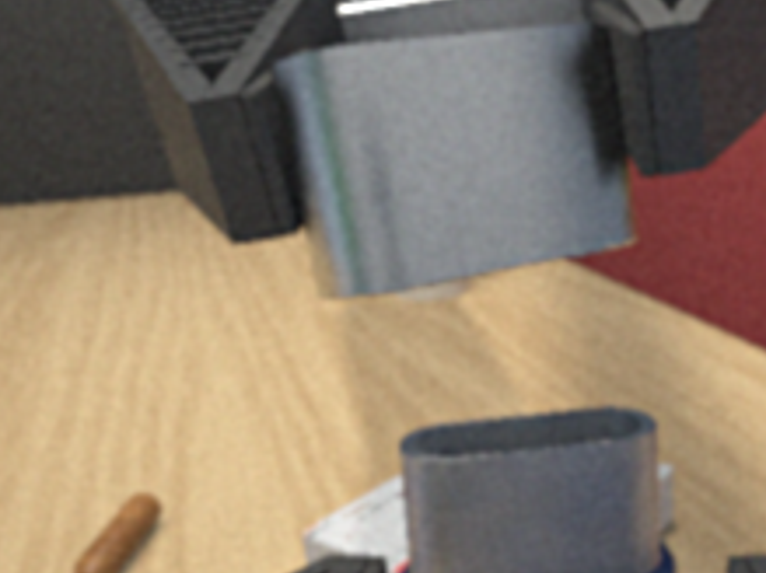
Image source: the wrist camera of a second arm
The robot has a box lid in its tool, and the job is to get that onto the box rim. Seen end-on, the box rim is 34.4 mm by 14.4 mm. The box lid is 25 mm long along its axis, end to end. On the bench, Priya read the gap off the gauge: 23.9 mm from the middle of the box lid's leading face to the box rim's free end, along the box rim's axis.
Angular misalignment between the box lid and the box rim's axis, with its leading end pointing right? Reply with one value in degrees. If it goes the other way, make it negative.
+6
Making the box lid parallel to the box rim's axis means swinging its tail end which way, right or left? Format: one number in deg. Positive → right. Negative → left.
+6
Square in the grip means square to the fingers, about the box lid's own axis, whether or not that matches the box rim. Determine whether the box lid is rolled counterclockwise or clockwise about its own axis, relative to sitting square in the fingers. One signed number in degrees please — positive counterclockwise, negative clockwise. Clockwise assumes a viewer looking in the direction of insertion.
+21
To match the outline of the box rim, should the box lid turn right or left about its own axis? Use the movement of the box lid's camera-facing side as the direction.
left
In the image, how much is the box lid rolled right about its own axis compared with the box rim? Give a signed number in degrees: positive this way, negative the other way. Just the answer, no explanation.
+12
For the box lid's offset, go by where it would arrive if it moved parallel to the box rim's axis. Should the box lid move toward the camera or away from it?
away
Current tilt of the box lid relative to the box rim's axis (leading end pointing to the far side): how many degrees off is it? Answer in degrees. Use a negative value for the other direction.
-3
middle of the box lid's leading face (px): (485, 265)
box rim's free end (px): (529, 431)
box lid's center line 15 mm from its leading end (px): (462, 138)
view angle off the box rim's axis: 70 degrees
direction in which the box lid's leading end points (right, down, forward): [0.16, 0.98, 0.16]
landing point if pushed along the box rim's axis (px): (496, 455)
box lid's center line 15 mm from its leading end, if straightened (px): (477, 136)
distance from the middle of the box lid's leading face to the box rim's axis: 9.0 mm
